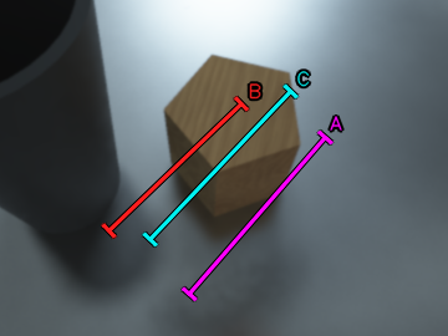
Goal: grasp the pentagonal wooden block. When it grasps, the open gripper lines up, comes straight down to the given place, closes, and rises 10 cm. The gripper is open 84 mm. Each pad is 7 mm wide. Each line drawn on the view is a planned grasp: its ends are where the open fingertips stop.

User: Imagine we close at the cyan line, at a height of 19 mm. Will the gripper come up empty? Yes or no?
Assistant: No
